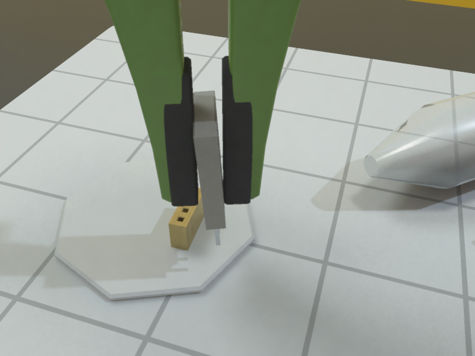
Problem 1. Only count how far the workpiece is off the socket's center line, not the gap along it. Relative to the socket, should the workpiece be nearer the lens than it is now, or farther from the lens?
Farther
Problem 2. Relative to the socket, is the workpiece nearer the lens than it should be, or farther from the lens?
Nearer
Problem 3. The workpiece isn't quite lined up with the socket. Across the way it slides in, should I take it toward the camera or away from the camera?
away
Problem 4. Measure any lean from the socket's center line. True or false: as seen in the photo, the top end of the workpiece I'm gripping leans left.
True
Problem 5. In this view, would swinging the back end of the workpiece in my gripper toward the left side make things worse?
Yes
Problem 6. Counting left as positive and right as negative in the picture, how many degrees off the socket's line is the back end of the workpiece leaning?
4°
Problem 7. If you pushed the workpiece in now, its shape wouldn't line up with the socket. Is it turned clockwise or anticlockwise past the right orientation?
It's turned anticlockwise past it.
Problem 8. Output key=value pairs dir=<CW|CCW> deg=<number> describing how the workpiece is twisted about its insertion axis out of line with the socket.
dir=CCW deg=19
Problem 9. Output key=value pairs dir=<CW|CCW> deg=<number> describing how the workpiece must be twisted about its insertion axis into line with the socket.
dir=CW deg=19
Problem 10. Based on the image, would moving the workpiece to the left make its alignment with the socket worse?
No
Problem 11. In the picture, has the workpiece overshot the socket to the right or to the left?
It has overshot to the right.
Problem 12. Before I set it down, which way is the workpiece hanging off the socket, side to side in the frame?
Right
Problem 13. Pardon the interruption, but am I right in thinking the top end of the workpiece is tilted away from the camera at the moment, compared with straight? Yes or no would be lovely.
No
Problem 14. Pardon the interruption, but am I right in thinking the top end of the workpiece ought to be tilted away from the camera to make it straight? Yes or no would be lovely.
Yes
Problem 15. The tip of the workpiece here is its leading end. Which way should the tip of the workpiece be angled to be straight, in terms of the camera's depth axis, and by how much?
Toward the camera, 4°
